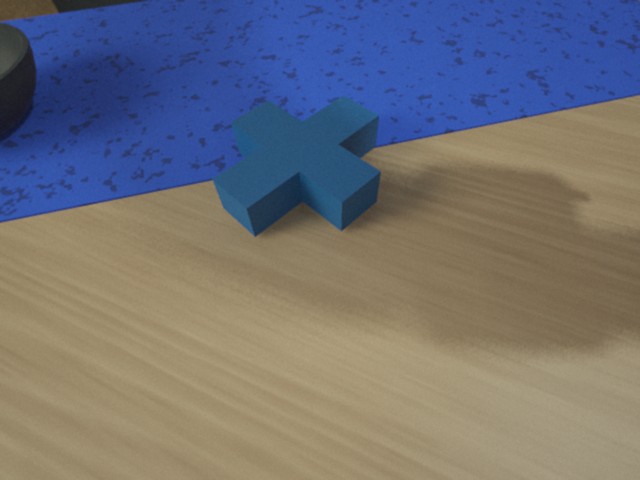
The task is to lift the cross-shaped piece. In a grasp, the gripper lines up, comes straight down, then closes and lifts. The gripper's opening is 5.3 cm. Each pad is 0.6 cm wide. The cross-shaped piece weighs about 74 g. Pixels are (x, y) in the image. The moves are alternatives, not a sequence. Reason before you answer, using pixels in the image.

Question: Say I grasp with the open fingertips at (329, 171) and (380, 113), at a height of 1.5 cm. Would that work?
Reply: Way in: a finger hits the cross-shaped piece at (333, 164).
Answer: No

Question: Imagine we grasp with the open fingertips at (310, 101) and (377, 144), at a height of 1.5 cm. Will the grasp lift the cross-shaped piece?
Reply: Way in: clear.
The fingers overlap it by 0.7 cm from their tips.
Width at the pads: 2.6 cm
Once gripped, the pads press on it about 5° from head-on.
Weight: about 74 g
Center of mass: (302, 161), 3.4 cm horizontally from the middle of where it's gripped
The pads can hold that.
Answer: Yes

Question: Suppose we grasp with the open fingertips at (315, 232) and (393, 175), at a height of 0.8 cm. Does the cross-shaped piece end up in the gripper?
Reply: Way in: clear.
The fingers overlap it by 1.3 cm from their tips.
Width at the pads: 2.6 cm
Once gripped, the pads press on it head-on.
Weight: about 74 g
Center of mass: (302, 161), 3.9 cm horizontally from the middle of where it's gripped
The pads can hold that.
Answer: Yes
